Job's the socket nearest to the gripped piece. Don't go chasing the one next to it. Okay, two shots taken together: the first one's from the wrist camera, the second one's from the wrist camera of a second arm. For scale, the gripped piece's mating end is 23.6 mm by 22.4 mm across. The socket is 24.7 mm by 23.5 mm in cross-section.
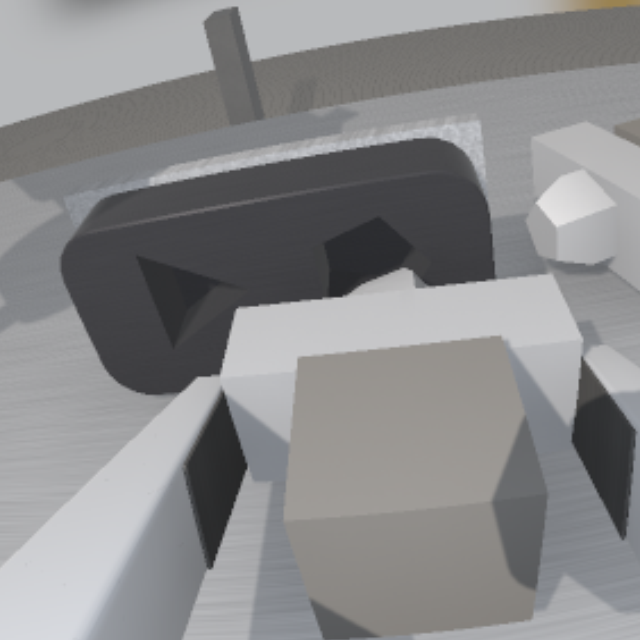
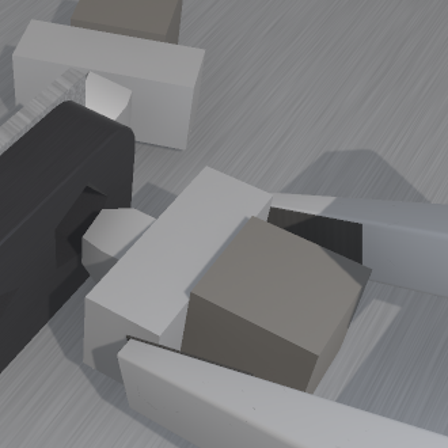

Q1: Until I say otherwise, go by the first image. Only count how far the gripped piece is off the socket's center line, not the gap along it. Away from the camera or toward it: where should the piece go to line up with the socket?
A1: Toward it
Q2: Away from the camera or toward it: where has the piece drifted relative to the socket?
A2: Away from it
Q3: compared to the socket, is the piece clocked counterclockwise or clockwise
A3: clockwise
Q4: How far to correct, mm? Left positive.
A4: 5.1 mm
